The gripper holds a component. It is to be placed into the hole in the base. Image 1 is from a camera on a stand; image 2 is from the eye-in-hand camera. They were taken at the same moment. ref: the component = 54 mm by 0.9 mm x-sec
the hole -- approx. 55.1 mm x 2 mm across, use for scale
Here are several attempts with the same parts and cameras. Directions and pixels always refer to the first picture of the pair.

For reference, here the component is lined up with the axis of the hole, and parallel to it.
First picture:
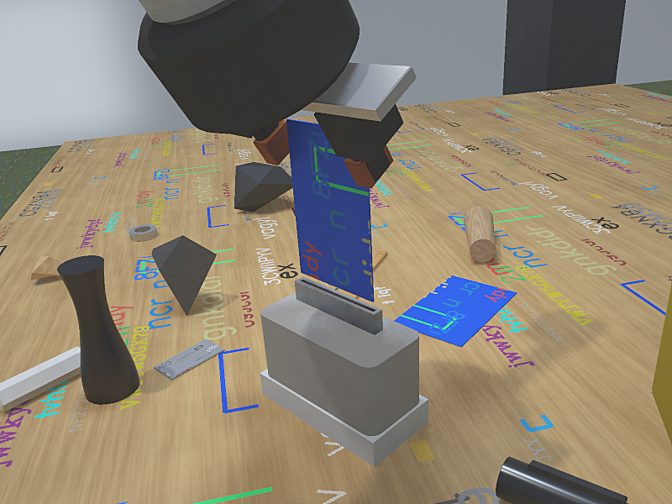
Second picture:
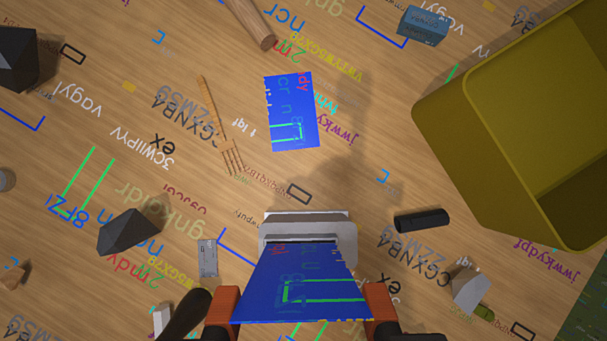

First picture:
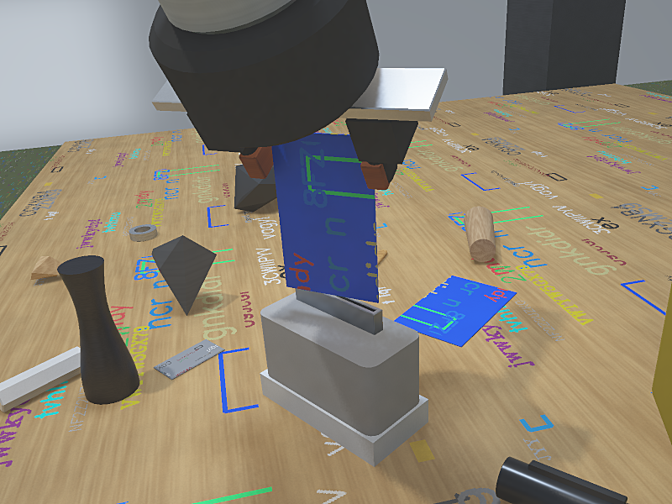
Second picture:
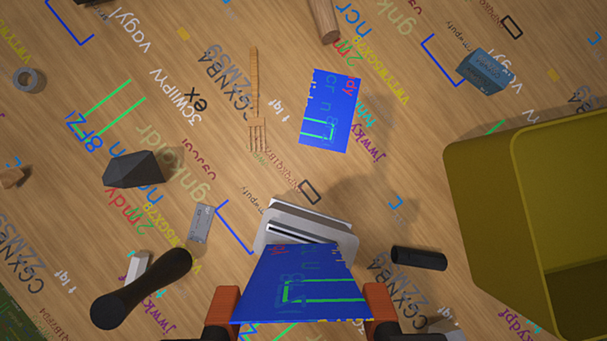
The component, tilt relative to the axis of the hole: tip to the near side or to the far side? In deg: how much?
0°

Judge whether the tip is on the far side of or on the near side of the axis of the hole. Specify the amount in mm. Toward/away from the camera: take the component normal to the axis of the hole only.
near side, 2.8 mm
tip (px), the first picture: x=331, y=294
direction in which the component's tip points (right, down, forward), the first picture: [0.06, 0.91, 0.41]
